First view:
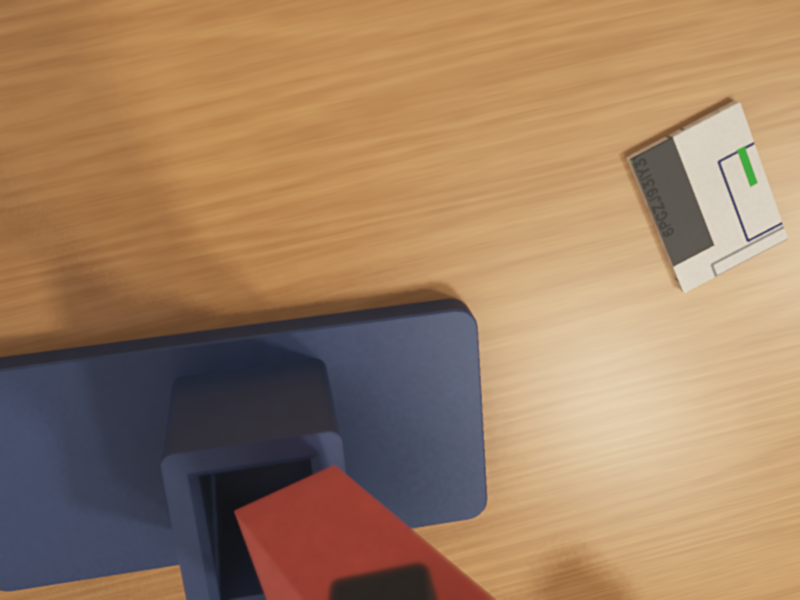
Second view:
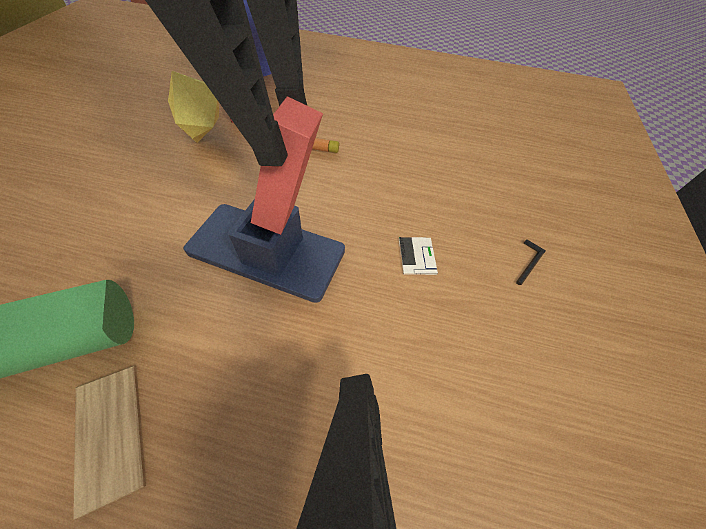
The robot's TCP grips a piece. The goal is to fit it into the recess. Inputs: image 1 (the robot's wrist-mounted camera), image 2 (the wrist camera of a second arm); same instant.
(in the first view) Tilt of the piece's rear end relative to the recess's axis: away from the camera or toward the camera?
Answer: Toward
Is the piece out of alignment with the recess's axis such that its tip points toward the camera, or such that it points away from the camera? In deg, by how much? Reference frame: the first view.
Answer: Away, 11°
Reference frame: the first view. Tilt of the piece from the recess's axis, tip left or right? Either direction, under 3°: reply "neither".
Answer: Left
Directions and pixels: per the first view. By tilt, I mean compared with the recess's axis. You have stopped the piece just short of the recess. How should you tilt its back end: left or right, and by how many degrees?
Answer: Left, 15°
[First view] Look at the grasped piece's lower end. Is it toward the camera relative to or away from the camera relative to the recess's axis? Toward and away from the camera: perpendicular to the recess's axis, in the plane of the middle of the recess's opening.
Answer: Toward
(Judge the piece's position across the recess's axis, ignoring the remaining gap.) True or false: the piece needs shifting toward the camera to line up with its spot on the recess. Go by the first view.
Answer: False
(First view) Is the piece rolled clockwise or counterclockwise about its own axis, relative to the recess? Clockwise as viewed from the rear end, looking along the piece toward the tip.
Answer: Counterclockwise
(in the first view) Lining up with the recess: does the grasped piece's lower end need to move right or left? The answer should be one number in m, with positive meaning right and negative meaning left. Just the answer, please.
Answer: -0.0069
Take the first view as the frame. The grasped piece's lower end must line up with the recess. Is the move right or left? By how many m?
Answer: Left, 0.0069 m
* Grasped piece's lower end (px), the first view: [307, 551]
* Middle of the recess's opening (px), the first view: [264, 536]
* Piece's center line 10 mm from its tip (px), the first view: [327, 574]
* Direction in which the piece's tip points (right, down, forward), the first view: [-0.40, -0.14, 0.91]
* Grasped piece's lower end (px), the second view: [273, 215]
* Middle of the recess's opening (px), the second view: [264, 220]
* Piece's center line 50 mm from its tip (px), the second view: [291, 143]
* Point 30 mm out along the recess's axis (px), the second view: [253, 182]
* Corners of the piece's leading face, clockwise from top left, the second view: [265, 197], [293, 208], [280, 235], [250, 223]
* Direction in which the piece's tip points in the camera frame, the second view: [-0.36, 0.56, 0.74]
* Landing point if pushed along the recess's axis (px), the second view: [274, 223]
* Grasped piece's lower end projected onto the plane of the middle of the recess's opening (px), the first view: [304, 528]
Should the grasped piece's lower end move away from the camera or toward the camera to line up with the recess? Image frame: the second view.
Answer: Away
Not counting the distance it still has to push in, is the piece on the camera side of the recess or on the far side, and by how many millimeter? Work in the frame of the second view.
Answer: On the camera side, 4.1 mm.
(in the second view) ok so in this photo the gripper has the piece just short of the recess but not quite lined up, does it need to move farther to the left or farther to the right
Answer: farther to the left
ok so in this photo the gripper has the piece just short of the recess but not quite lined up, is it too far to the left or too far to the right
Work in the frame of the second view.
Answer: too far to the right
